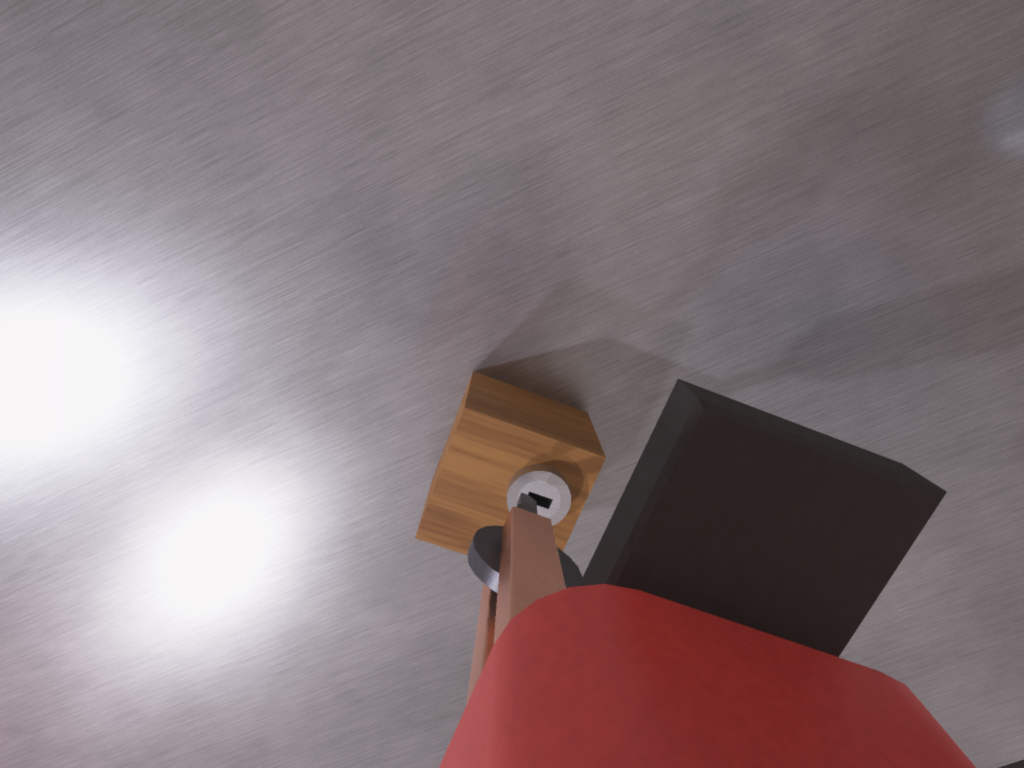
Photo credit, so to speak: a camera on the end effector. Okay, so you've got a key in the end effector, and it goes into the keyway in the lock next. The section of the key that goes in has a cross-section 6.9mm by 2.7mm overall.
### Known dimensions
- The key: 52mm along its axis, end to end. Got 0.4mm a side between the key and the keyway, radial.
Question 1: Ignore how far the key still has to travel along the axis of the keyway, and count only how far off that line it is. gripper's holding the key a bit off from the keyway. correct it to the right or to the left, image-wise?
to the right

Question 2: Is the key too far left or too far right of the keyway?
left

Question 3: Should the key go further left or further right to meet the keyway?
right

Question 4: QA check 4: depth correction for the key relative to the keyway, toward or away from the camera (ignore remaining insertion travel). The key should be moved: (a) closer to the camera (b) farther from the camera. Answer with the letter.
b

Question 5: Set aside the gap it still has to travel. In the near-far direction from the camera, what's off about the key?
It's too near the camera.

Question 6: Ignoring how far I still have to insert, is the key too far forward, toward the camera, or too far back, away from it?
It's too far forward.

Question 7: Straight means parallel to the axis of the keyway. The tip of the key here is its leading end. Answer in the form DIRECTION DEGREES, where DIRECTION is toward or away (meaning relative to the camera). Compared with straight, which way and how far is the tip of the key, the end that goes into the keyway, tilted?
away 6
